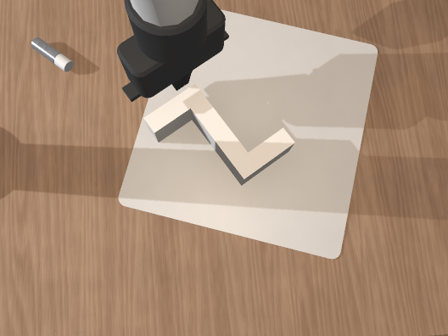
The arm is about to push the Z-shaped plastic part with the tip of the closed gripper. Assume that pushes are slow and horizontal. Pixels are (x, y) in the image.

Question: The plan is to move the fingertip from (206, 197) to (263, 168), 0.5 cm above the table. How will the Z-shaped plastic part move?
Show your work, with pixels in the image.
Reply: In the image, it goes mostly right.
The center of mass is at (218, 135).
The push's line passes below the center of mass.
Pushing right, below the center of mass, turns it counterclockwise.
Answer: It slides, and turns counterclockwise by about 25° (seen from above).
